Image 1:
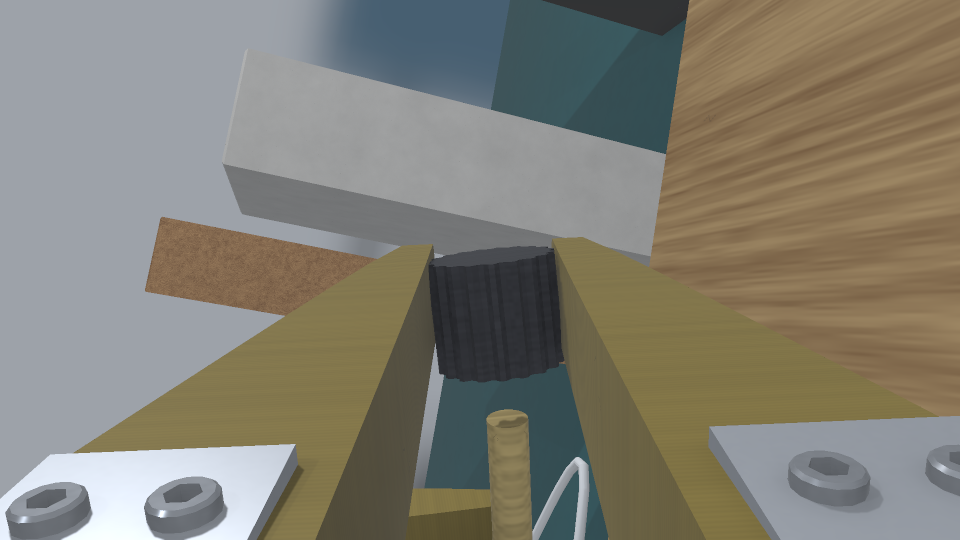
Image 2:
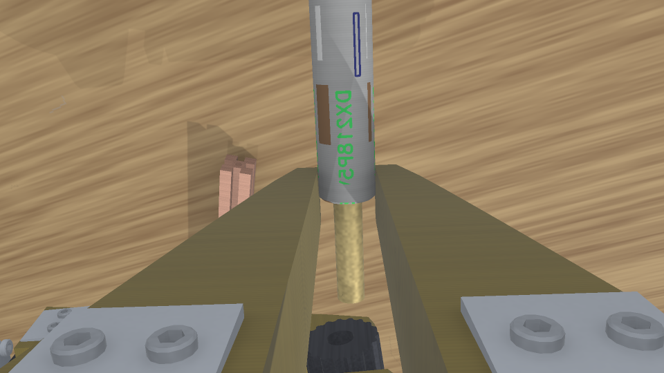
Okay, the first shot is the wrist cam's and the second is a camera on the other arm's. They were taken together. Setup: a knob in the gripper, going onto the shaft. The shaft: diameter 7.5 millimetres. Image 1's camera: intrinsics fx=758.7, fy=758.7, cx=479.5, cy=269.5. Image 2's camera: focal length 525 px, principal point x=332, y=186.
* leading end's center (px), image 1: x=501, y=363
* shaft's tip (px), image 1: x=507, y=418
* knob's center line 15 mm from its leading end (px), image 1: x=492, y=277
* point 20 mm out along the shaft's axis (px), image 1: x=502, y=313
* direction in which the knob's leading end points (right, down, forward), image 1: [0.11, 0.98, 0.14]
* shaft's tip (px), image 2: x=351, y=296
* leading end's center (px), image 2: x=340, y=337
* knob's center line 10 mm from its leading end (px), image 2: x=345, y=368
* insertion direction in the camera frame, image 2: [-0.04, -0.96, -0.28]
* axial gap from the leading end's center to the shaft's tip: 12 mm
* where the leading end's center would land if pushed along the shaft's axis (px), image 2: x=338, y=299
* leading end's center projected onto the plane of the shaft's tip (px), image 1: x=504, y=427
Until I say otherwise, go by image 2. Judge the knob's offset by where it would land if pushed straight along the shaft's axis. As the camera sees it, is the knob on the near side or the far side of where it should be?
the near side
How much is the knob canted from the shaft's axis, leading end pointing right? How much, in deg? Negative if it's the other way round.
-7
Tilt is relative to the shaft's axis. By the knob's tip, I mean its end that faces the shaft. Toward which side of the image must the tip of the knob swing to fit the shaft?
Right
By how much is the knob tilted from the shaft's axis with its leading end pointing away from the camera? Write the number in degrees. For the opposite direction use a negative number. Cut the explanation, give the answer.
3
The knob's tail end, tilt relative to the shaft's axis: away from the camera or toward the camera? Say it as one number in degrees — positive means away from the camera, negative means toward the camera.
-3
